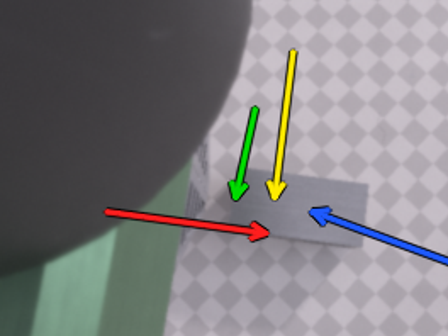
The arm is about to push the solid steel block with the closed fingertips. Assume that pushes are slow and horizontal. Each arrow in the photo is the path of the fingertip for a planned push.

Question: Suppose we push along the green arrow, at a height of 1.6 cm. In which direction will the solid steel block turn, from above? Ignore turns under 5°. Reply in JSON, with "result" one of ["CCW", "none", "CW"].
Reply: {"result": "CCW"}
